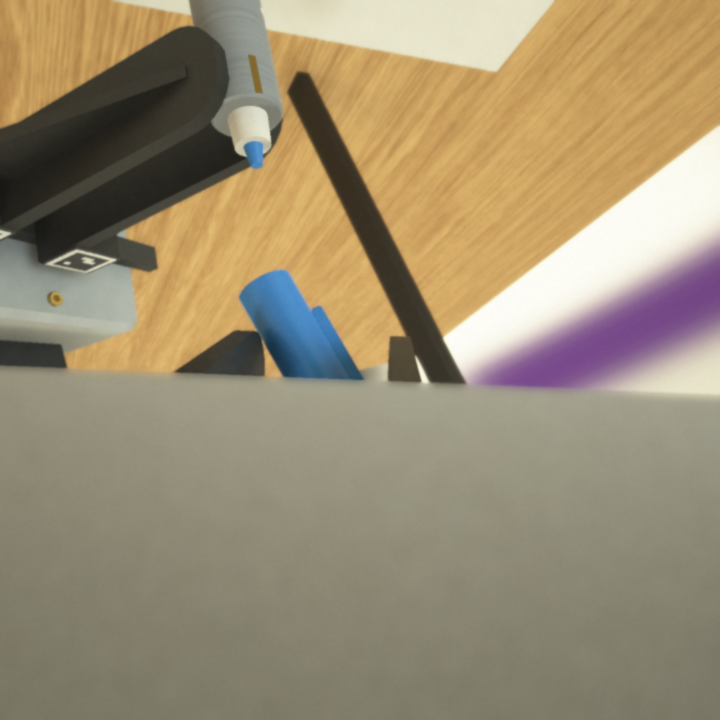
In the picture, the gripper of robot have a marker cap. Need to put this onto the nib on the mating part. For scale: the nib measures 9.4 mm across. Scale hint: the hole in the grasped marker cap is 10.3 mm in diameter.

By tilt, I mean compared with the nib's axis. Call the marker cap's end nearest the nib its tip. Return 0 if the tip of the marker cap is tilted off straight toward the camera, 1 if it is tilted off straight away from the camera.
1
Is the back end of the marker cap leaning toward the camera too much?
Yes
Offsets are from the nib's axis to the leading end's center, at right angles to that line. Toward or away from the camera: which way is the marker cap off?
Away from the camera
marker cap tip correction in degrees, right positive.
18.0
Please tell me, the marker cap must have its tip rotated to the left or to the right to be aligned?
To the right.
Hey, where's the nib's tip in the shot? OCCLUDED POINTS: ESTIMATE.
x=256, y=165
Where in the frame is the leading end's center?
x=263, y=285
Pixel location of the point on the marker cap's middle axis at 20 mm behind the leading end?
x=306, y=360
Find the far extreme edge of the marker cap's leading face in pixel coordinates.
x=266, y=294
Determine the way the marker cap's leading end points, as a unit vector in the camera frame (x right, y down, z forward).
[-0.50, -0.85, 0.15]
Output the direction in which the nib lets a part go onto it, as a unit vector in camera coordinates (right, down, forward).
[-0.20, -0.97, 0.15]
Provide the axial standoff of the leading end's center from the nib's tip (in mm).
28.3 mm
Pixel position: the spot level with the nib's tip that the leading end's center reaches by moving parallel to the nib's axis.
x=241, y=170
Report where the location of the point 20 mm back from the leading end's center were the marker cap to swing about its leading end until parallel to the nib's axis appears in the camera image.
x=280, y=371
